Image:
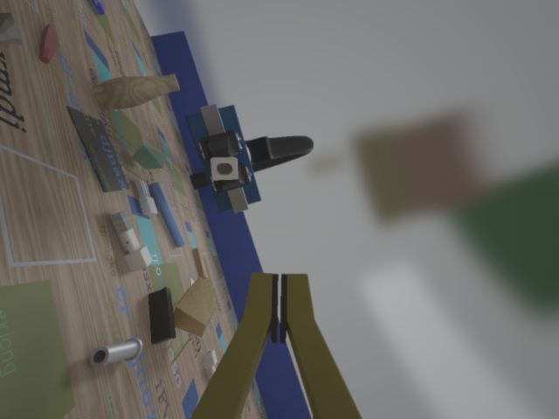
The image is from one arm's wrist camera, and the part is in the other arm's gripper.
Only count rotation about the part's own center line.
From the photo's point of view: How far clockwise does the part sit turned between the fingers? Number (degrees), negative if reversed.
+14
